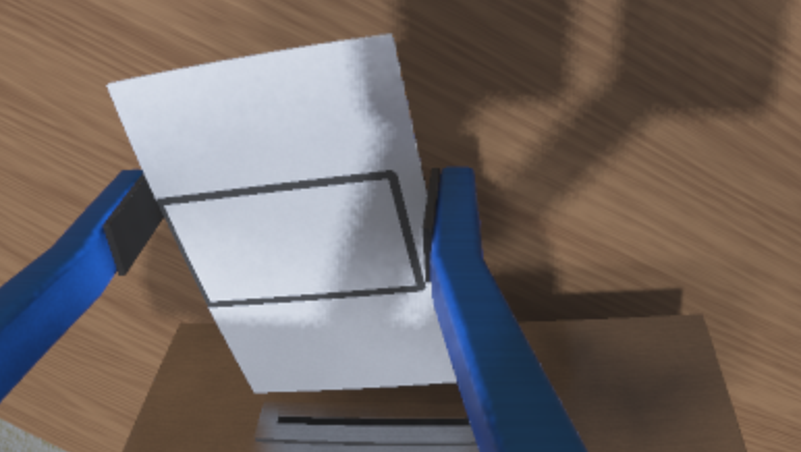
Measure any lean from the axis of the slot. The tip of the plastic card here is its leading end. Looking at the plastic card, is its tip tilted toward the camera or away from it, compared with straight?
away
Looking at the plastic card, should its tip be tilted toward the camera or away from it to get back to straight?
toward
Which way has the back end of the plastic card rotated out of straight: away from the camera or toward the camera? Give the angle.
Toward the camera, 2°
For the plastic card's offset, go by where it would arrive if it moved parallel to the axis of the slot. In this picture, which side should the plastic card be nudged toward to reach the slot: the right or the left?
It should be nudged toward the right.
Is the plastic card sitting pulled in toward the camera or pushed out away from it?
Pushed out away from the camera, 8 mm.
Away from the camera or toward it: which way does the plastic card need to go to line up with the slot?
toward
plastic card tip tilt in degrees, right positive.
6
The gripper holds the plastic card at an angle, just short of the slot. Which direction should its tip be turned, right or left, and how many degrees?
Left, 6 degrees
